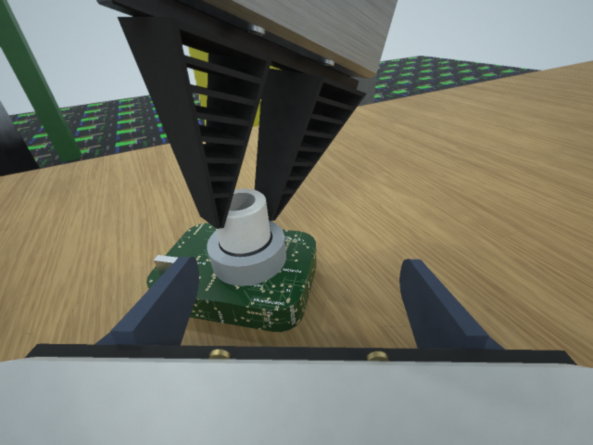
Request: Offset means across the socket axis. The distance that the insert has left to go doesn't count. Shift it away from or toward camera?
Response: Toward
